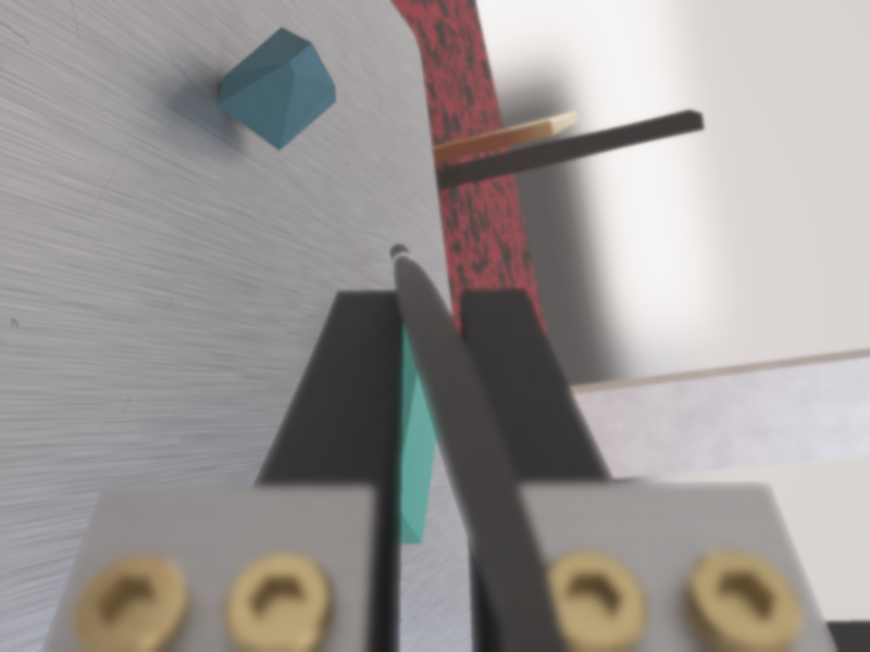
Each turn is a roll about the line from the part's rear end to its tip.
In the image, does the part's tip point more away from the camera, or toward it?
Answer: Away
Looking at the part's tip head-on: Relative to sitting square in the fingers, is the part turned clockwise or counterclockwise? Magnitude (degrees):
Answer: 14 degrees clockwise
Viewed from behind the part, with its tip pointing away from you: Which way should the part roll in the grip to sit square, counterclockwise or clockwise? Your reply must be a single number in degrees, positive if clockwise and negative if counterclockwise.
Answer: 14
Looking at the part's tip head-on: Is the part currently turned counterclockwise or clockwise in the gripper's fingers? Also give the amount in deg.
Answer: 14 degrees clockwise
